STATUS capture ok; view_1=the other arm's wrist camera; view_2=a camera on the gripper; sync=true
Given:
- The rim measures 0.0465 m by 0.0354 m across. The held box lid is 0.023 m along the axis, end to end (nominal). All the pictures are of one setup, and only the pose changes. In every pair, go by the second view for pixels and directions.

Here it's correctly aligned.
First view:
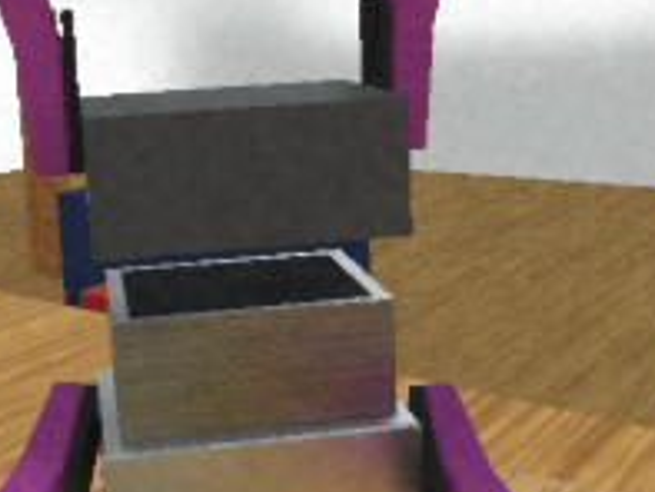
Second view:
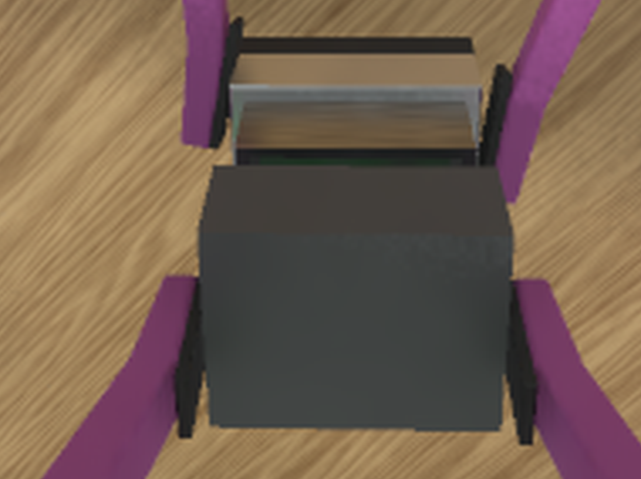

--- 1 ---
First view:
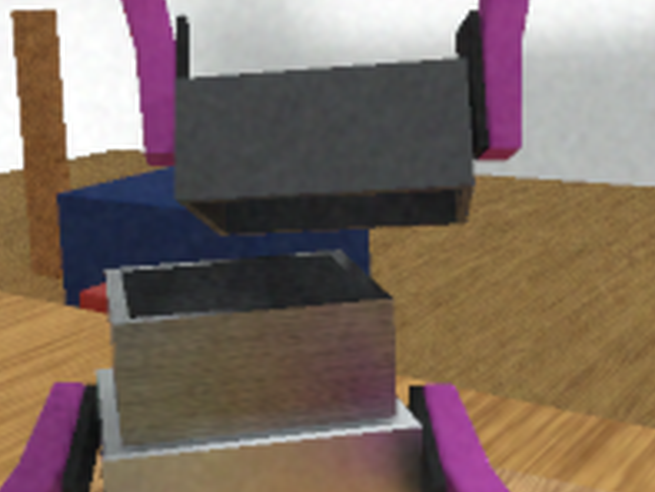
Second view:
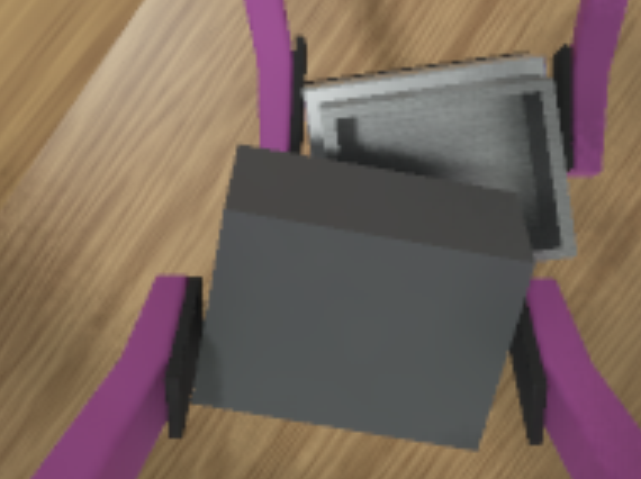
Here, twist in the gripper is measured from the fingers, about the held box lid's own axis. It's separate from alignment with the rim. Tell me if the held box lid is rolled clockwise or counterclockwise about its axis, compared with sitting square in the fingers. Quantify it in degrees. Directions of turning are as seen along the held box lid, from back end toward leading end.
clockwise, 10.9°
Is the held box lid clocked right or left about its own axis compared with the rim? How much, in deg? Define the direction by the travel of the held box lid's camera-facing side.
right, 18.4°
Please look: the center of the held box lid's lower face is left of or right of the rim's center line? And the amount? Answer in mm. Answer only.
left, 18.4 mm
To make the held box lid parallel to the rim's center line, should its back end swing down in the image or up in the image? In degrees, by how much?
up, 21.8°
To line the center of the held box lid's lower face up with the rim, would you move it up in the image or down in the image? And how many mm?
up, 13.0 mm
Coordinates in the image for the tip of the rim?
[448, 183]
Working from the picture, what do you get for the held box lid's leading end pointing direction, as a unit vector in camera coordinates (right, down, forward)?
[0.04, -0.38, 0.92]

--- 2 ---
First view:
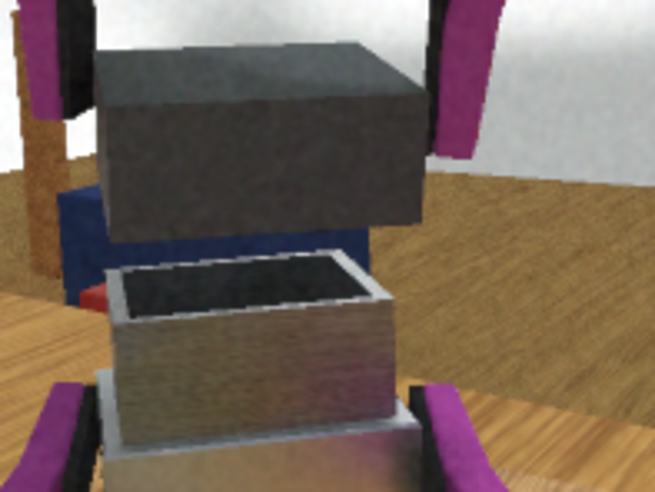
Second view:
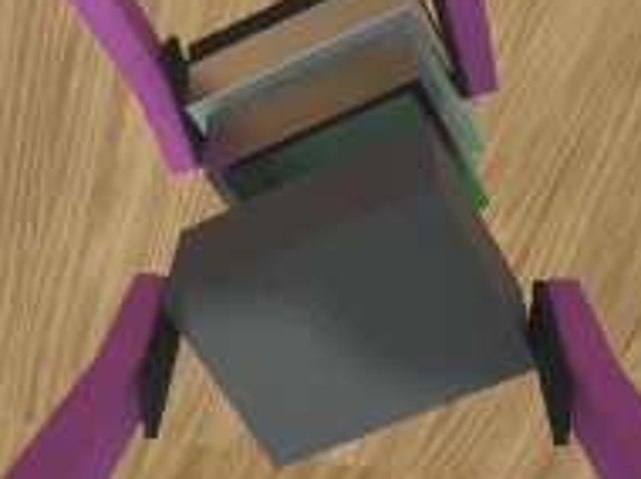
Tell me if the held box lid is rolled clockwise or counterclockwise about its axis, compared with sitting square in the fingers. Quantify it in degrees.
counterclockwise, 27.4°
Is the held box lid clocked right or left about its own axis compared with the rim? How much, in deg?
left, 1.2°
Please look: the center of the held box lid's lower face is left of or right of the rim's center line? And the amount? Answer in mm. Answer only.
left, 1.4 mm
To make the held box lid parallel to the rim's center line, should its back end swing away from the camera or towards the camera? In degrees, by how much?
away, 8.6°
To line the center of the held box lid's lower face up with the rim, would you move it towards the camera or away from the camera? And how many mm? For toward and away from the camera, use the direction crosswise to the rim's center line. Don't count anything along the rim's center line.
towards, 3.7 mm
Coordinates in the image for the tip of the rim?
[349, 190]
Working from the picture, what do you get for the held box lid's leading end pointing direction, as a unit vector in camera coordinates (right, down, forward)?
[0.04, -0.38, 0.92]
